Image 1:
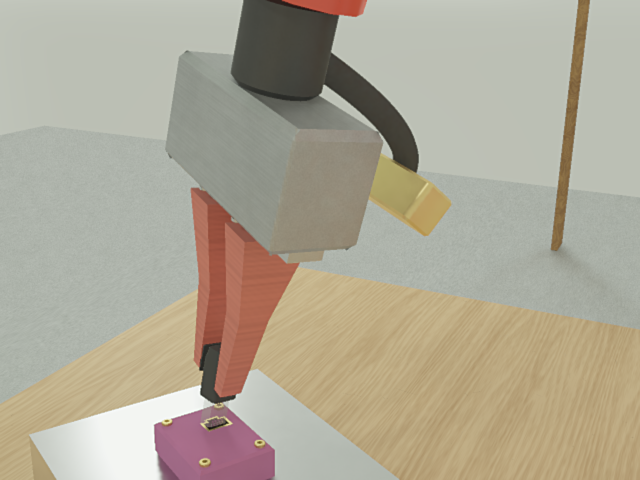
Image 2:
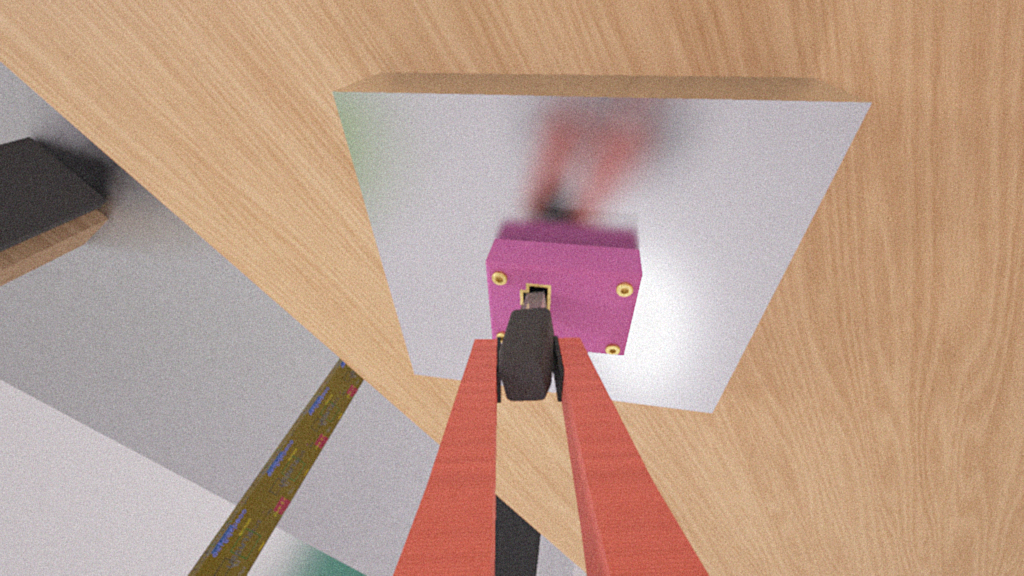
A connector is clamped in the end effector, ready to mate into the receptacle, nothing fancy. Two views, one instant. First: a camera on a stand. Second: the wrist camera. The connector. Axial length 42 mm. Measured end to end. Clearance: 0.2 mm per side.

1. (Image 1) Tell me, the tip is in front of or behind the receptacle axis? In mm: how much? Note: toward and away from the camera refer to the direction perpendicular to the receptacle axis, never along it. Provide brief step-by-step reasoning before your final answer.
Image 1: tip at (212, 422), receptacle at (216, 423)
Image 2: tip at (537, 305), receptacle at (538, 299)
Let g be the gap along the axis, d the offset away from image 1's camera, and s the offset to the right in image 1
s ≈ -1.9 mm
In image 1 it looks 0.6 mm out along the axis: 0.86 g + 0.51 d = 0.6
In image 2 it looks 0.4 mm across the axis (right is positive): -0.95 d + 0.32 s = 0.4
Solving: g = 1.3 mm, d = -1.1 mm
So: In front, 1.1 mm
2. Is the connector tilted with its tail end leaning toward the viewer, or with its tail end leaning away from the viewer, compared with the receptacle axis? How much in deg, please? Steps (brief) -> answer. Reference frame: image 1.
If it were straight, the connector would be seen about 59° from end-on
It's seen about 63° from end-on
Its tail end leans 63 - 59 = 4° away from the viewer, so its tip points toward the viewer
So: Away, 4°
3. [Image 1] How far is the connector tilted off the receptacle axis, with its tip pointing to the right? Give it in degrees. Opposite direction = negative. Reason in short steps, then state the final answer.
Tip at (212, 422)
10 mm back along its center line: (215, 405)
If it were straight, that would be at (212, 406)
The difference has a component of 3.5 px to the right
At about 1.93 px/mm, that's 3.5 / 1.93 = 1.8 mm
Its tail end leans asin(1.8 / 10) = 10° that way, so its tip points to the left
So: -10
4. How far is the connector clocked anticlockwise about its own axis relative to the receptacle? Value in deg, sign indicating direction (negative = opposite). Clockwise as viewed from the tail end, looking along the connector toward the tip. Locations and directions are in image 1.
11
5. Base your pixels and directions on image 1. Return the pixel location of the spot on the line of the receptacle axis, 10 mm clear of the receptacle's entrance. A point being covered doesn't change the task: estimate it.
(216, 407)
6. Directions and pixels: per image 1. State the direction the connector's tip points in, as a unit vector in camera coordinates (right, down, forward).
[-0.19, 0.96, 0.22]
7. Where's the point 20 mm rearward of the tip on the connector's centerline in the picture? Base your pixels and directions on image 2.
(531, 336)
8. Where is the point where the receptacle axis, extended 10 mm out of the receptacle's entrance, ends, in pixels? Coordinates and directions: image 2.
(534, 317)
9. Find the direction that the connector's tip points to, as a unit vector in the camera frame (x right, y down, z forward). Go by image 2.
[0.14, -0.45, 0.88]
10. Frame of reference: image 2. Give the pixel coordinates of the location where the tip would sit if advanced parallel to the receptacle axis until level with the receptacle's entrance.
(538, 303)
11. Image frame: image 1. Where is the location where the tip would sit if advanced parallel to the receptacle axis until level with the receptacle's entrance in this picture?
(212, 425)
